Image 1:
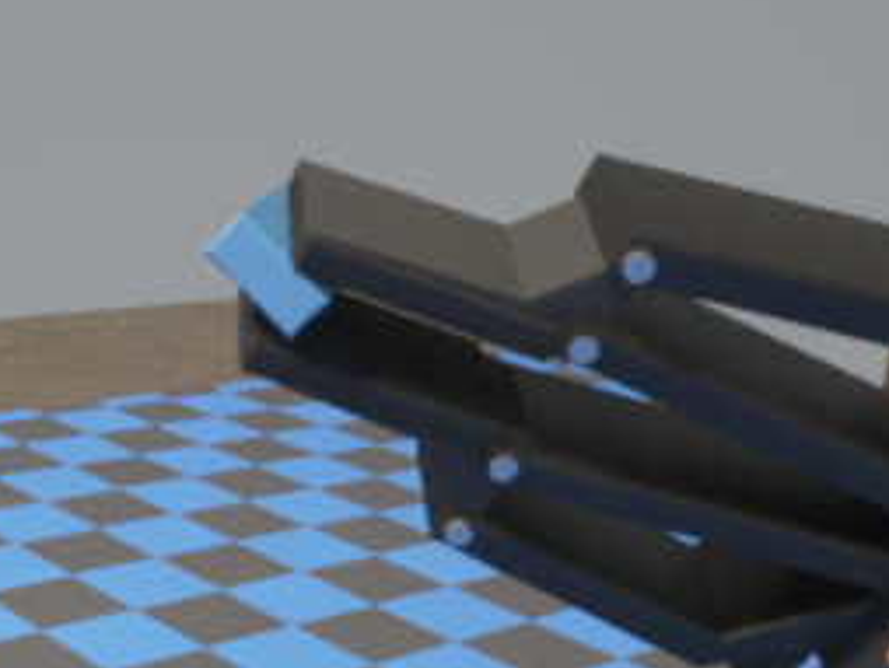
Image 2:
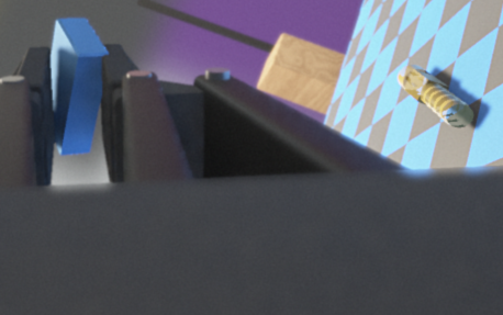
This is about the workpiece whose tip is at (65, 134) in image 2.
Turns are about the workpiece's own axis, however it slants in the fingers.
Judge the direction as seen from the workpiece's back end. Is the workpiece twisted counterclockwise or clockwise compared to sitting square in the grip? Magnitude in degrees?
counterclockwise, 16°
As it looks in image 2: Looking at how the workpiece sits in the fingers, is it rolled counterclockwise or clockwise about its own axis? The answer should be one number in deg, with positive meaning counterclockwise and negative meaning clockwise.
16
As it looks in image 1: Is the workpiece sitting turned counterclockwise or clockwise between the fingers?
clockwise
